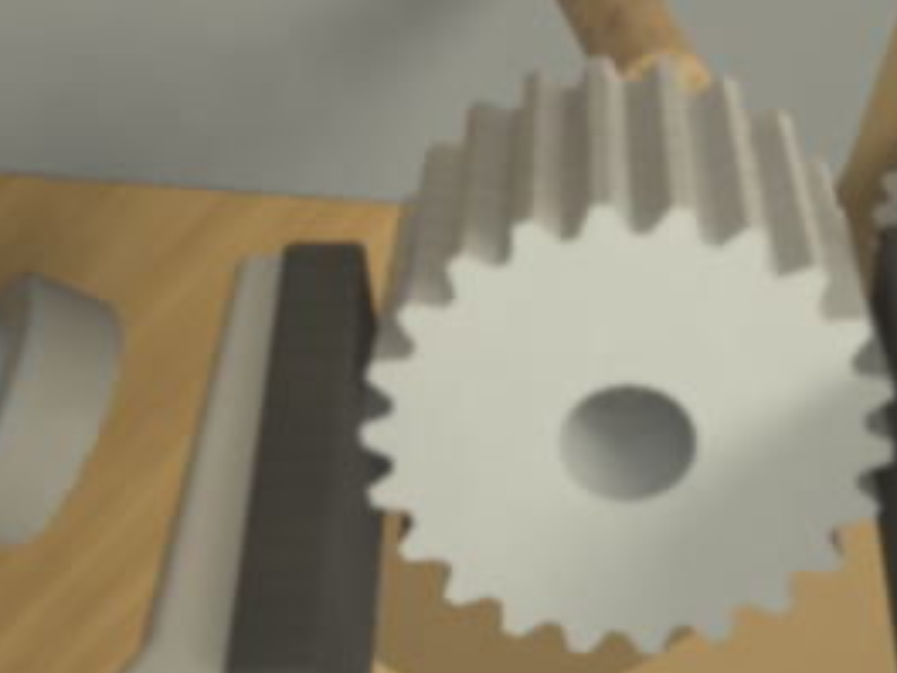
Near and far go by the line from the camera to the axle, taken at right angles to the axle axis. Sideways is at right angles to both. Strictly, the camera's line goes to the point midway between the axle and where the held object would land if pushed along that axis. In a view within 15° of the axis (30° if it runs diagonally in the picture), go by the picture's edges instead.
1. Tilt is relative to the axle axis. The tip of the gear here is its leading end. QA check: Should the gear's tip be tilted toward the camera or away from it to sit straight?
The tip should be tilted 11° toward the camera.
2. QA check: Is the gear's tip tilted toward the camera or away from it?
The tip is tilted 11° away from the camera.
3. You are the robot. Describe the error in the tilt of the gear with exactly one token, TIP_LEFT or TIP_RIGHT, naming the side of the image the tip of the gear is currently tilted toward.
TIP_RIGHT
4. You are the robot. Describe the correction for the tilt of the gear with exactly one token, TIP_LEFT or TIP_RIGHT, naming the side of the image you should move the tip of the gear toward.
TIP_LEFT
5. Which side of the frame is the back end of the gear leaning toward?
Left
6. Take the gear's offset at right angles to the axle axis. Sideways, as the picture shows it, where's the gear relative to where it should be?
Too far left
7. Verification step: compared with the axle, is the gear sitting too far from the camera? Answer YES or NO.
YES
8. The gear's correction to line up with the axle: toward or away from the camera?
Toward
